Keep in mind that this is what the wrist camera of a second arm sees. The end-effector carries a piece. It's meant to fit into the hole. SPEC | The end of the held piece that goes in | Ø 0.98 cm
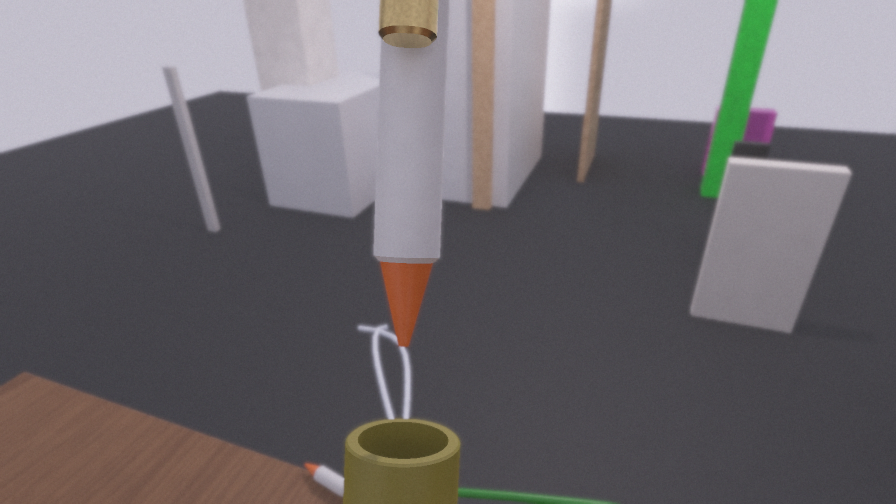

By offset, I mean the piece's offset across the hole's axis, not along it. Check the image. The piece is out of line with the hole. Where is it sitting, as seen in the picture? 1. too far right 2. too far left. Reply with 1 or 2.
2

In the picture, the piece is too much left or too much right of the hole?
Too much left

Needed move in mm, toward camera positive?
0.9 mm

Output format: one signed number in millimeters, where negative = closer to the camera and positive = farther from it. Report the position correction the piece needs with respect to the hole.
-0.9

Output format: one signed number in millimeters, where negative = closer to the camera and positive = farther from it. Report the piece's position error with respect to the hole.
0.9
